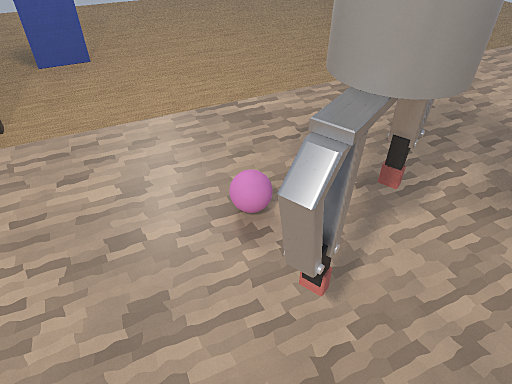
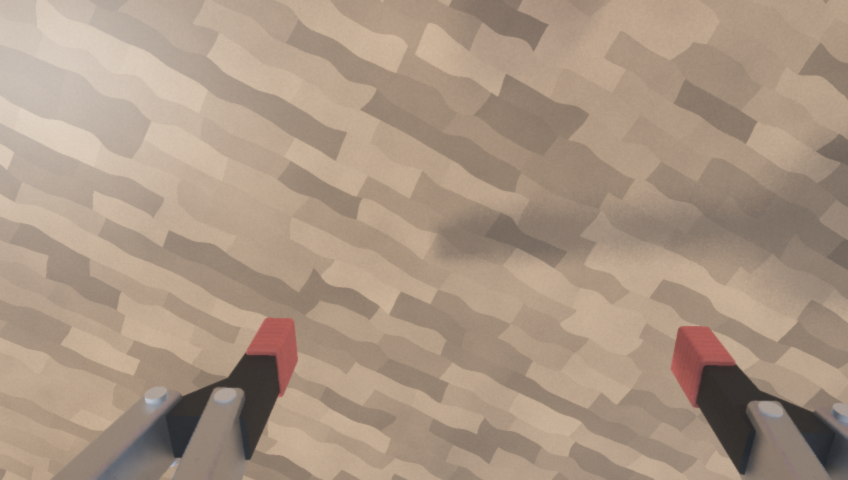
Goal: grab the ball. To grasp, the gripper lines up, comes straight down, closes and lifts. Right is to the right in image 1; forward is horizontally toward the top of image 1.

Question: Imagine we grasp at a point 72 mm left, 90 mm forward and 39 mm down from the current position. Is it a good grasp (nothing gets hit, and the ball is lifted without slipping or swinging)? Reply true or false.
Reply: true
